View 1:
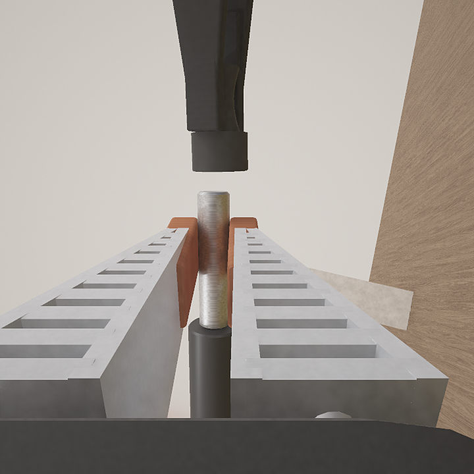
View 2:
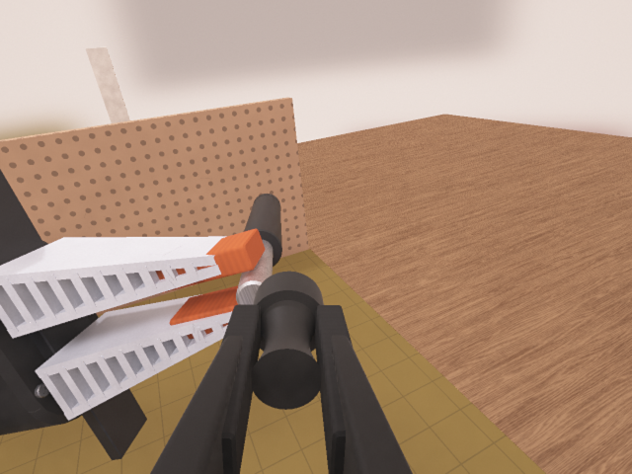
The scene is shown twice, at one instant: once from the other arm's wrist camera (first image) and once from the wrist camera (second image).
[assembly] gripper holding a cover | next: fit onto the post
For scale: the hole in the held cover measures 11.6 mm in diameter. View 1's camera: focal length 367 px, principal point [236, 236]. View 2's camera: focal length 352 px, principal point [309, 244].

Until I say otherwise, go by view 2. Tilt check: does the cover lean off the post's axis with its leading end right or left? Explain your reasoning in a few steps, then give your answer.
Leading end at [288, 302]
30 mm back along its center line: [286, 368]
If it were straight, that would be at [293, 368]
The difference has a component of 6.3 px left
At about 4.83 px/mm, that's 6.3 / 4.83 = 1.3 mm
Its back end leans asin(1.3 / 30) = 2° that way, so its leading end points right
=> right
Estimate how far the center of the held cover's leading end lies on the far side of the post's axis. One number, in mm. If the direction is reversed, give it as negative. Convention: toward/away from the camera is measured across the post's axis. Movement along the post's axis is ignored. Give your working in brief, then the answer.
View 2: leading end at [288, 302], post at [253, 298]
View 1: leading end at [220, 170], post at [213, 191]
Let g be the gap along the axis, d the offset away from view 2's camera, and s the offset to the right in view 2
s ≈ 10.4 mm
In view 2 it looks 0.0 mm out along the axis: 0.44 g + 0.89 d - 0.1 s = 0.0
In view 1 it looks 7.3 mm out along the axis: 1.0 g - 0.02 d + 0.05 s = 7.3
Solving: g = 6.7 mm, d = -2.2 mm
=> -2.2
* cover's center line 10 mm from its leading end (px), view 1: [219, 141]
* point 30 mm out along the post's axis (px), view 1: [212, 95]
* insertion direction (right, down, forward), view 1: [0.00, 0.98, 0.18]
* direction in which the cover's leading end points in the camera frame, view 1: [0.01, 0.98, 0.22]
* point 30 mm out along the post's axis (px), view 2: [244, 357]
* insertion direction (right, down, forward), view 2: [-0.09, -0.30, 0.95]
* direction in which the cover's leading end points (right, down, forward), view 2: [-0.04, -0.30, 0.95]
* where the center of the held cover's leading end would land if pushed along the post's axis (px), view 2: [288, 292]
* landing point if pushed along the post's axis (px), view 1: [220, 189]
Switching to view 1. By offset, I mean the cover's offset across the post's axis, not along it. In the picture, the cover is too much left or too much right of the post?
Too much right
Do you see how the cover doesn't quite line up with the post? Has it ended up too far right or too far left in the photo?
It's ended up too far right.
